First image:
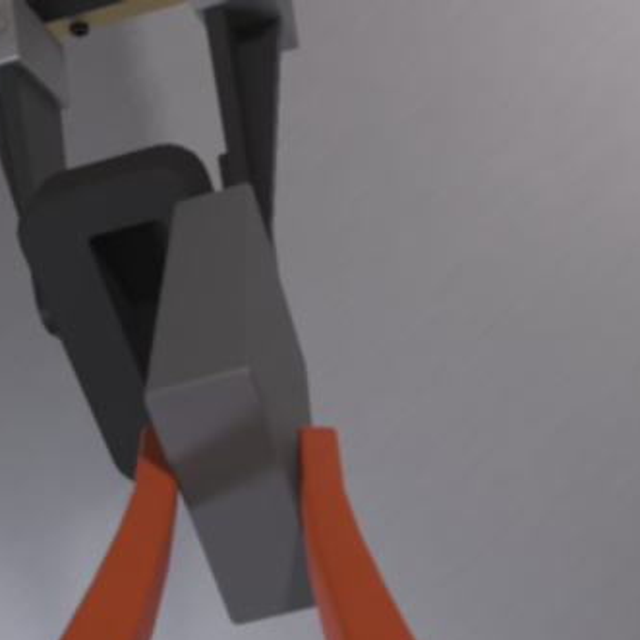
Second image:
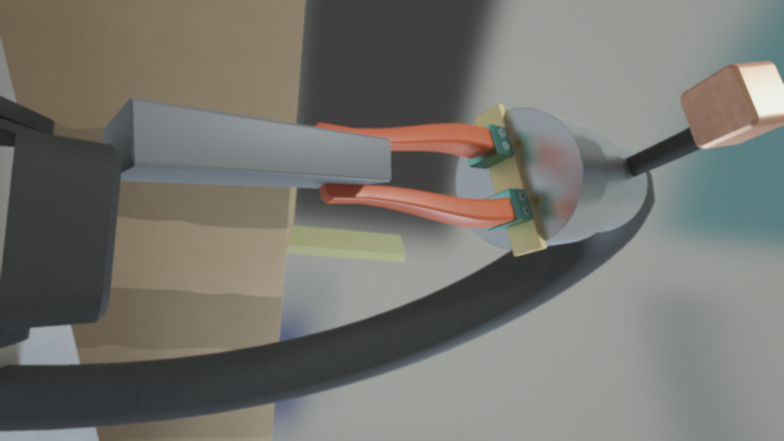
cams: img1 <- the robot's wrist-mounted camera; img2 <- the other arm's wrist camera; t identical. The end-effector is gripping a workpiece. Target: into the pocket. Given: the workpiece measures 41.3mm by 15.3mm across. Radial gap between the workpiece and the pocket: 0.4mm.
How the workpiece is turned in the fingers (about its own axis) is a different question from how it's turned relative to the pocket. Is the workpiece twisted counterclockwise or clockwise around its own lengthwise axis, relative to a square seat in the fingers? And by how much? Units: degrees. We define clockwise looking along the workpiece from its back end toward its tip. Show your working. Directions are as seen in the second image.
Across its tip, its midline runs from [114, 116] to [115, 172]
Square in the fingers, that would run from [112, 119] to [117, 170]
So it's rolled about 17° counterclockwise
Answer: counterclockwise, 17°
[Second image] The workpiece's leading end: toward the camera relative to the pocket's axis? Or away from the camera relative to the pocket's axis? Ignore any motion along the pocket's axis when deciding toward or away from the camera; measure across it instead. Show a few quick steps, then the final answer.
The second image: tip at [114, 144], pocket at [97, 218]
The first image: tip at [243, 289], pocket at [159, 322]
Let g be the gap along the axis, d the offset away from the second image's camera, and s the offset downward in the second image
s ≈ -19.2 mm
In the second image it looks 2.2 mm out along the axis: 0.99 g - 0.11 d - 0.01 s = 2.2
In the first image it looks -11.5 mm out along the axis: 0.47 g + 0.66 d + 0.58 s = -11.5
Solving: g = 1.8 mm, d = -1.8 mm
Answer: toward
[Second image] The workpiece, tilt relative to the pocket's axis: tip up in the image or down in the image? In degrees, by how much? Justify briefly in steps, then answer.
Tip at [114, 144]
50 mm back along its center line: [292, 160]
If it were straight, that would be at [291, 174]
The difference has a component of 14.5 px up in the image
At about 2.94 px/mm, that's 14.5 / 2.94 = 4.9 mm
Its back end leans asin(4.9 / 50) = 6° that way, so its tip points down in the image
Answer: down, 6°
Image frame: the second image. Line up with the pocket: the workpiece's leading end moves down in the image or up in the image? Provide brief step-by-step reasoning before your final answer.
Tip at [114, 144], pocket at [97, 218]
Gap along the axis ≈ 1.8 mm
Pushed straight in, it lands at [106, 143]
Its miss has a component of 75.6 px up in the image
Scale that way ≈ 3.93 px/mm
Offset = 75.6 / 3.93 = 19.2 mm
Answer: down
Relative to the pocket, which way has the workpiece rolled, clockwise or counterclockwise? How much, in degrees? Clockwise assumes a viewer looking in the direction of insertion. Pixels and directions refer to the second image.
clockwise, 1°
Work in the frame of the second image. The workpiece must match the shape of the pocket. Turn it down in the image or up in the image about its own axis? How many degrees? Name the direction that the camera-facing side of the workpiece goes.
down, 1°
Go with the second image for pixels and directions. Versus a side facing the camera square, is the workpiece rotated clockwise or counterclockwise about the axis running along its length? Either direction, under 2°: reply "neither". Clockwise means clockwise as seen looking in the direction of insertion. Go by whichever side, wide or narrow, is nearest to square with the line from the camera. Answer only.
clockwise
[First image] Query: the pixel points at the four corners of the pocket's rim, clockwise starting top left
[85, 237], [162, 217], [229, 401], [157, 417]
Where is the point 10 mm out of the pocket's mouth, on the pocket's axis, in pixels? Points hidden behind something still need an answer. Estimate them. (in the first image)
[152, 345]
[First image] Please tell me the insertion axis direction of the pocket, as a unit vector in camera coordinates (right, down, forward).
[0.08, -0.54, 0.84]
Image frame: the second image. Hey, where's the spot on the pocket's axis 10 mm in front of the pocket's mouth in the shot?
[142, 221]
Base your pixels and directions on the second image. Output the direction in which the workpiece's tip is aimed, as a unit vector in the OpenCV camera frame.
[-0.73, 0.02, -0.68]
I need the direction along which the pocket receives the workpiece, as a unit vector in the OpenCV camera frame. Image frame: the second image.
[-0.73, -0.08, -0.68]
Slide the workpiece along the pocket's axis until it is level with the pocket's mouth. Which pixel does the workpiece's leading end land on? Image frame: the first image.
[244, 285]
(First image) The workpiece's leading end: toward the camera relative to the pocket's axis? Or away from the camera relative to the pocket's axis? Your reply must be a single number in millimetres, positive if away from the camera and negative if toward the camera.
-13.2
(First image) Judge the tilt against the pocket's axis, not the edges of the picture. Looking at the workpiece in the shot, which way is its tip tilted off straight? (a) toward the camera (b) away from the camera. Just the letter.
b
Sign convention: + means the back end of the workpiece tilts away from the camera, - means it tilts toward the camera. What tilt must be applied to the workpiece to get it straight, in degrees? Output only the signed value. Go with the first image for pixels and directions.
+3
